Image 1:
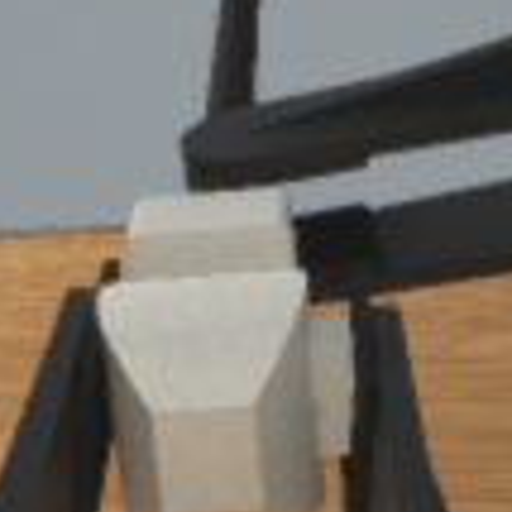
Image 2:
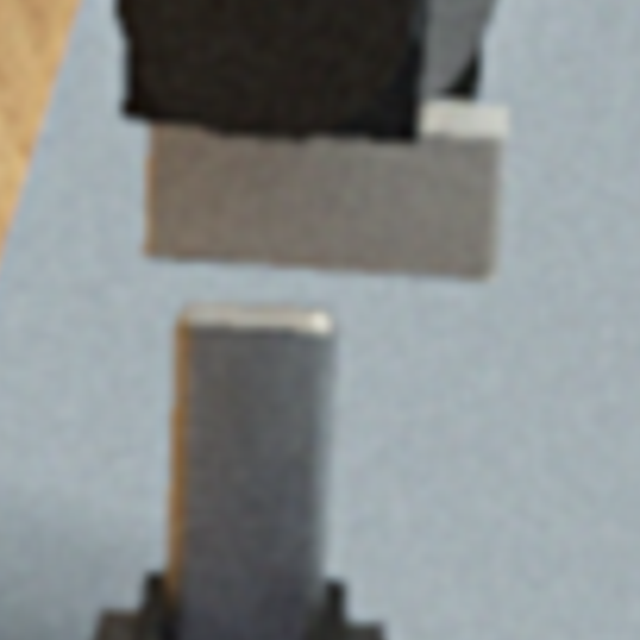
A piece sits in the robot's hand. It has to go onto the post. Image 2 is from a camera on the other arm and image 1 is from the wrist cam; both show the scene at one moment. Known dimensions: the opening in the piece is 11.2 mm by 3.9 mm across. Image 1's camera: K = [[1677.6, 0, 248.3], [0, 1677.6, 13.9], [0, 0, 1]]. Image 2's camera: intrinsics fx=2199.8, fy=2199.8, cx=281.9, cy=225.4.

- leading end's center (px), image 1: [223, 298]
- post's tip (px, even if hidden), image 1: [212, 322]
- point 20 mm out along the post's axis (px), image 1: [203, 425]
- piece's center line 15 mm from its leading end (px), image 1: [216, 374]
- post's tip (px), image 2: [258, 306]
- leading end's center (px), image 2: [327, 250]
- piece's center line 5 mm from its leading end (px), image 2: [331, 172]
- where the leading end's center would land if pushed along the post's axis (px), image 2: [324, 316]
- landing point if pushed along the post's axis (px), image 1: [224, 279]

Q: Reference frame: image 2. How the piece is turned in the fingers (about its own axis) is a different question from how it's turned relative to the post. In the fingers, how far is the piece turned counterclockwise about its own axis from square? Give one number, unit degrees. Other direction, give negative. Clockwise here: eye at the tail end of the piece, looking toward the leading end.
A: 8.3

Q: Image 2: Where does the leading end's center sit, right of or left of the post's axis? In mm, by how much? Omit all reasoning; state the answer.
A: right, 4 mm

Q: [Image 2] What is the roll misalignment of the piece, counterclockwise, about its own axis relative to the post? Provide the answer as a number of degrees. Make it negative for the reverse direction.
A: -4.8

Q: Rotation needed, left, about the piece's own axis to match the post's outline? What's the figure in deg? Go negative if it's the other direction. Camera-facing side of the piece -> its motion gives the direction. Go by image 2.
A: -4.8

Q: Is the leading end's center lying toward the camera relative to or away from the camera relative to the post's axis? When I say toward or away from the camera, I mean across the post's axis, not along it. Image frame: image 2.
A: toward

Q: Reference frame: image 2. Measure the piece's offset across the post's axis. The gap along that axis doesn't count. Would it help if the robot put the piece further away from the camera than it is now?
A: Yes

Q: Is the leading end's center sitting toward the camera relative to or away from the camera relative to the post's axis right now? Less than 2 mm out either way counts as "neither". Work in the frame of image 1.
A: toward

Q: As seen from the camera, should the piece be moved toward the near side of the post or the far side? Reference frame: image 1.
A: far
